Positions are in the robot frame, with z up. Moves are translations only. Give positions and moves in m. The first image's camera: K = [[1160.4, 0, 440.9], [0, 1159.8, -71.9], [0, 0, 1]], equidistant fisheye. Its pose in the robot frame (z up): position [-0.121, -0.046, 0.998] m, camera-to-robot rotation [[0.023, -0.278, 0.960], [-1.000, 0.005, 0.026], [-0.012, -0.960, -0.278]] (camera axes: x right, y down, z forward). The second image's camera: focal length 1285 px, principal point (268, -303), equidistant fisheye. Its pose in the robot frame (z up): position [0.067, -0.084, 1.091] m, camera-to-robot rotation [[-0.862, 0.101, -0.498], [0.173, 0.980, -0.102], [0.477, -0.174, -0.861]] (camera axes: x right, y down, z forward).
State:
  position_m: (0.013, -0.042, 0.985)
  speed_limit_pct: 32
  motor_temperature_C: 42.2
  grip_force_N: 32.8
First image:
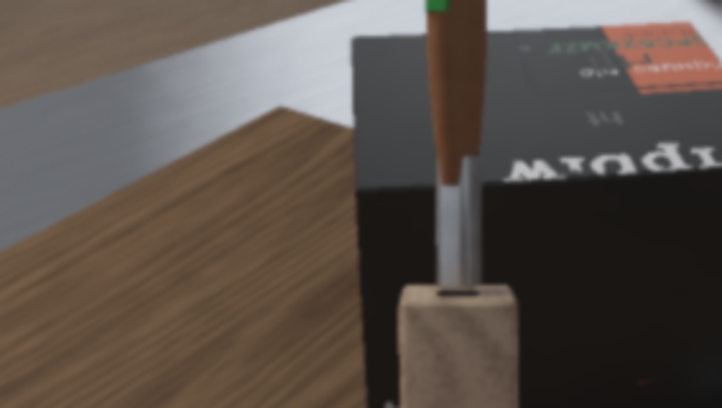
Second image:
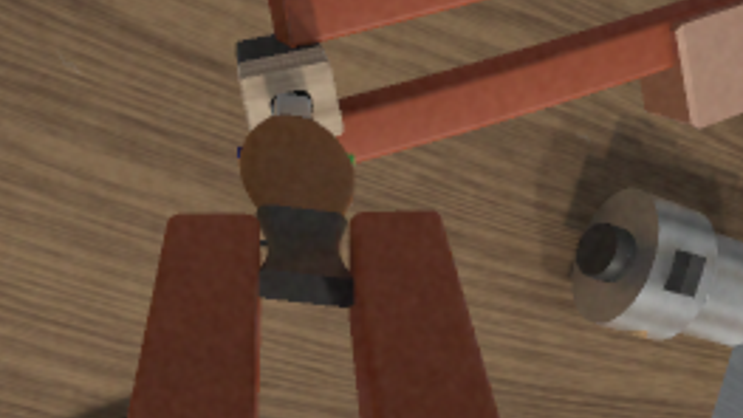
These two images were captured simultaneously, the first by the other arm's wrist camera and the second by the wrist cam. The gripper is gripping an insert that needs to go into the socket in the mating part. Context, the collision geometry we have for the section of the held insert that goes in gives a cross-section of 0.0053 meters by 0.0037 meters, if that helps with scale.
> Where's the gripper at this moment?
(0.013, -0.042, 0.985)
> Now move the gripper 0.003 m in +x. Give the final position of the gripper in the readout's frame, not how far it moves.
(0.016, -0.042, 0.985)
